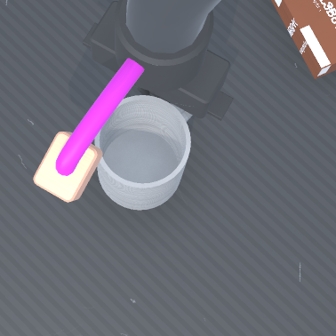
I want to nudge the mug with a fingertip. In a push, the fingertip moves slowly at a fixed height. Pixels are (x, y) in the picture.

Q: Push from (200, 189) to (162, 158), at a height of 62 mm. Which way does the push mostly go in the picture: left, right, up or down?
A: left

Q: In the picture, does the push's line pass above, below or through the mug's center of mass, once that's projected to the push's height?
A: Through it

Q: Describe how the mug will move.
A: It slides along with almost no turn.
